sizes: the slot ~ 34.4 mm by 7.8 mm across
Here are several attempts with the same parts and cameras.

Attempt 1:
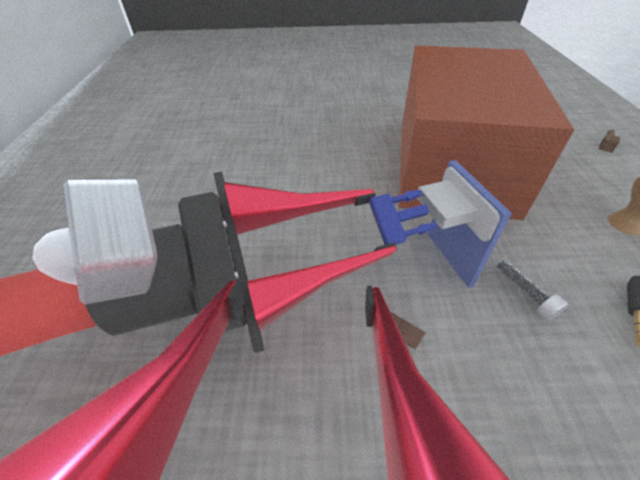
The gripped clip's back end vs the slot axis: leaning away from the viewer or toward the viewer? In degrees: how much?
Away, 4 degrees
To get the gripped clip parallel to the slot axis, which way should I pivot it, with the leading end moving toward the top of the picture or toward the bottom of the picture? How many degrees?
Down, 1 degree
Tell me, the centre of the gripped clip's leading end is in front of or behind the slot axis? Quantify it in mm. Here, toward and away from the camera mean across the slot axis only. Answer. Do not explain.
In front, 2.8 mm
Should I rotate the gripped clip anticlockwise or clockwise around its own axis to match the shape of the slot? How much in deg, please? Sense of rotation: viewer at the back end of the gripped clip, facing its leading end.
Anticlockwise, 26 degrees
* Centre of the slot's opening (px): [430, 207]
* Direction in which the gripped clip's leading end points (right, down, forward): [0.96, -0.26, 0.13]

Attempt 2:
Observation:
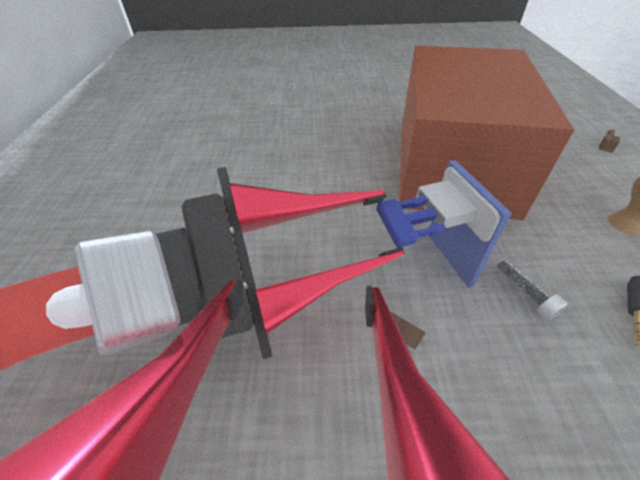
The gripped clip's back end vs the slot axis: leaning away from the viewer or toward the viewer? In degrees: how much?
Toward, 2 degrees
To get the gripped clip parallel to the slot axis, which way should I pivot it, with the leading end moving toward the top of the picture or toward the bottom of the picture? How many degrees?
Up, 1 degree
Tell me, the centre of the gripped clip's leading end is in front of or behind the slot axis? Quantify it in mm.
In front, 4.7 mm
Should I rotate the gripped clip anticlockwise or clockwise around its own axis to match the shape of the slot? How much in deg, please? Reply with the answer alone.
Anticlockwise, 9 degrees
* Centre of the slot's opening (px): [430, 207]
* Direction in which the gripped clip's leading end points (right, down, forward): [0.95, -0.21, 0.24]

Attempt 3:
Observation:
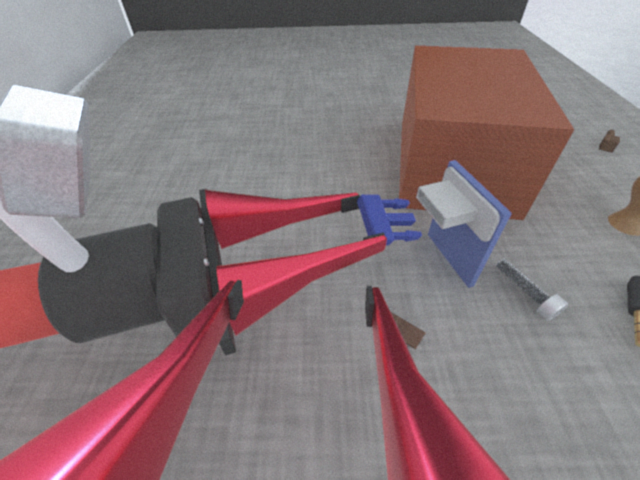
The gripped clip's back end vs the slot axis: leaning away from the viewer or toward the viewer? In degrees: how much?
Toward, 11 degrees
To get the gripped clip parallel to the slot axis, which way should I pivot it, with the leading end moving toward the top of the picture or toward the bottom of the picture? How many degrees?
Up, 12 degrees
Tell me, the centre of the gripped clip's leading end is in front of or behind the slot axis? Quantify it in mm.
In front, 5.9 mm
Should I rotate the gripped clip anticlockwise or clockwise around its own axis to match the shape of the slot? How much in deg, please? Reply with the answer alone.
Anticlockwise, 17 degrees
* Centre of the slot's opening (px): [430, 207]
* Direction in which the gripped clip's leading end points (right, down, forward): [0.92, -0.02, 0.38]

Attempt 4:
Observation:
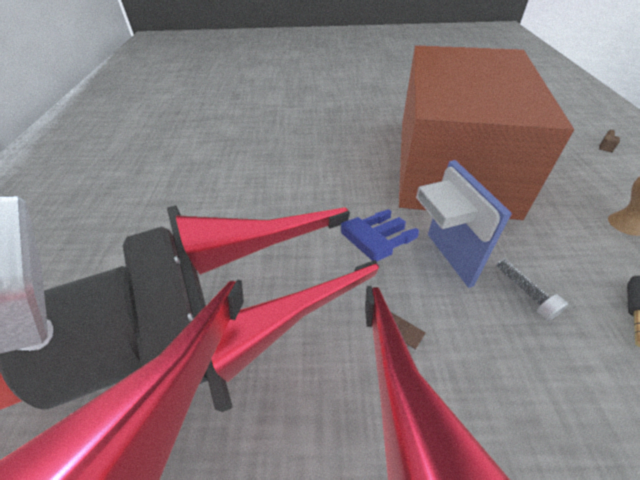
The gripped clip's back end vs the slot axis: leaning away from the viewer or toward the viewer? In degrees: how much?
Toward, 12 degrees
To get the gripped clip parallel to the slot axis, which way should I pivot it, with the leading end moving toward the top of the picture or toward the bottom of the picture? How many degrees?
Down, 7 degrees
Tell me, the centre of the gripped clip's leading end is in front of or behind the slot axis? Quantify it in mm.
In front, 16.7 mm
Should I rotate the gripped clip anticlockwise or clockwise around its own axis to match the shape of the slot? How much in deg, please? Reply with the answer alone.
Clockwise, 8 degrees
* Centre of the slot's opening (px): [430, 207]
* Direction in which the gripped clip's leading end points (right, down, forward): [0.86, -0.34, 0.39]

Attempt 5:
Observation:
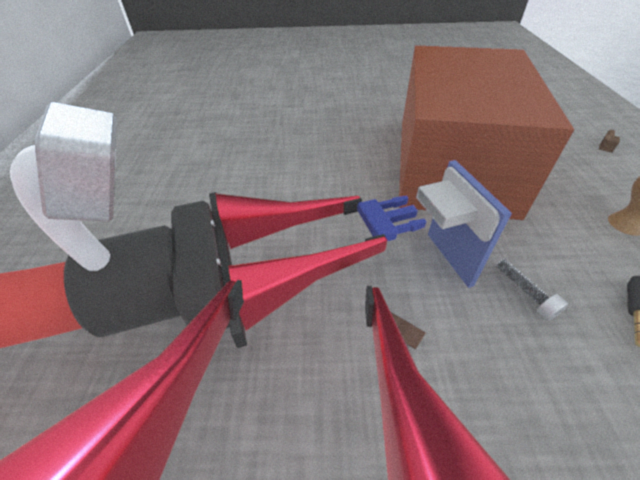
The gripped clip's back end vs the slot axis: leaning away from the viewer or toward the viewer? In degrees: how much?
0 degrees
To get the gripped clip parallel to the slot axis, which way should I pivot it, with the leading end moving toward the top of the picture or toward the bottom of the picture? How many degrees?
0 degrees
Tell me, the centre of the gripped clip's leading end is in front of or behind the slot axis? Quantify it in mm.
0.0 mm
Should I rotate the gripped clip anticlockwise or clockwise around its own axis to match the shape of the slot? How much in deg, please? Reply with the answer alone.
0 degrees
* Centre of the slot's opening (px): [430, 207]
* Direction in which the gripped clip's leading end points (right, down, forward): [0.95, -0.24, 0.20]

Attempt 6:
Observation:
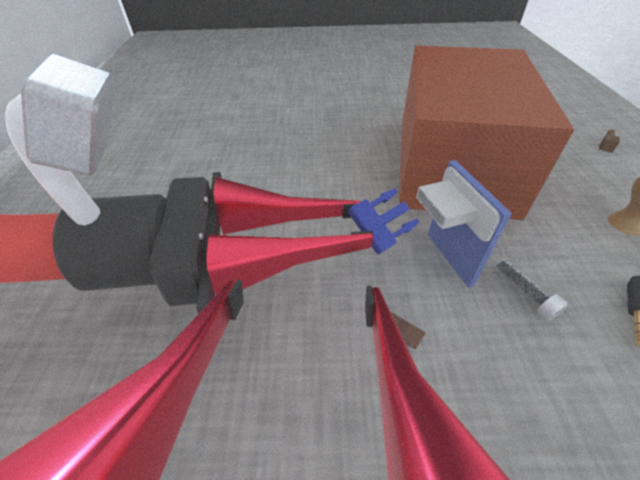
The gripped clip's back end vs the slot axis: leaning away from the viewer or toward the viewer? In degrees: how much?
Toward, 8 degrees
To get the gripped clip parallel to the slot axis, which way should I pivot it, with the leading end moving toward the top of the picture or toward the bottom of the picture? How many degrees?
Down, 15 degrees
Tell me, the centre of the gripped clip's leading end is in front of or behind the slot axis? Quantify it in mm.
In front, 3.5 mm
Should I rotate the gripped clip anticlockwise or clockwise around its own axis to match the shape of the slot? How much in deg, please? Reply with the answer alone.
Anticlockwise, 27 degrees
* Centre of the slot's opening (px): [430, 207]
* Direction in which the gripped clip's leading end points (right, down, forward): [0.82, -0.48, 0.31]

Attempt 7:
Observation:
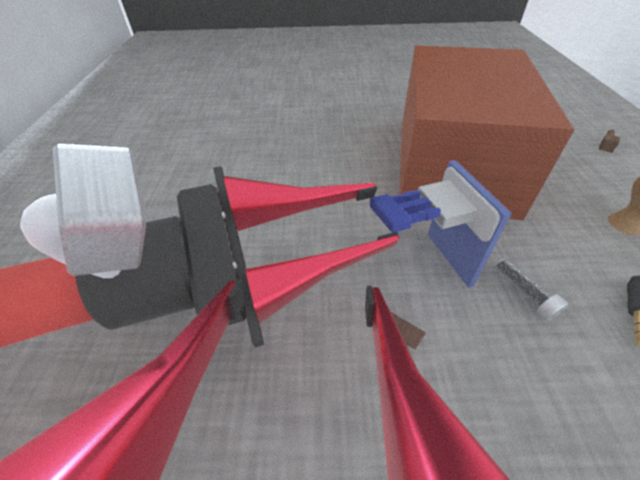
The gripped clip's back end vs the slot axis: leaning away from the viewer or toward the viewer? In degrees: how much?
0 degrees
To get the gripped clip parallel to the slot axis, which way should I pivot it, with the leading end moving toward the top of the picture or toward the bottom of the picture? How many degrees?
0 degrees
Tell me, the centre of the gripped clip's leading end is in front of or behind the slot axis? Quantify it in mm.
In front, 5.6 mm
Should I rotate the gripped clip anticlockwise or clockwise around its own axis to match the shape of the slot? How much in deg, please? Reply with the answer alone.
Clockwise, 10 degrees
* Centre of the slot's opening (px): [430, 207]
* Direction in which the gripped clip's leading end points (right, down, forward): [0.95, -0.24, 0.20]

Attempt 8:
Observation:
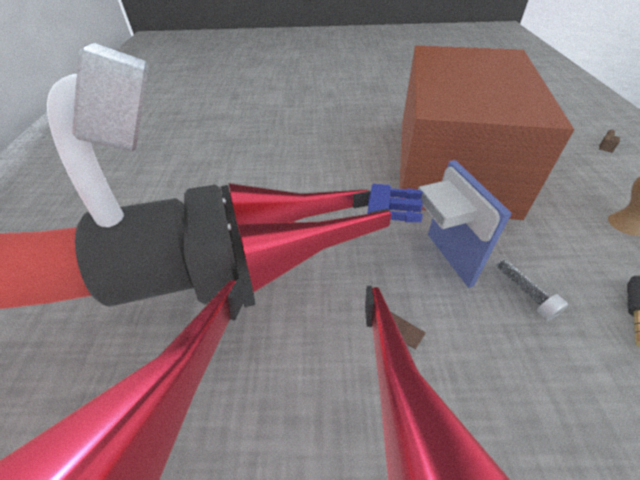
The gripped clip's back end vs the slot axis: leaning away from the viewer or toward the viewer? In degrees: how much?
Away, 23 degrees
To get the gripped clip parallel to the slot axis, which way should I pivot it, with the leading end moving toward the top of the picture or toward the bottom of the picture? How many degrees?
Up, 19 degrees
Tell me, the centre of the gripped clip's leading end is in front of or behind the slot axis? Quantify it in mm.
In front, 2.1 mm
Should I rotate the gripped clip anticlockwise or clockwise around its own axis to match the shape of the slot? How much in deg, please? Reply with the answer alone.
Clockwise, 2 degrees
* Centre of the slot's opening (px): [430, 207]
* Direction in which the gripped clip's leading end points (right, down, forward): [0.98, 0.10, -0.18]
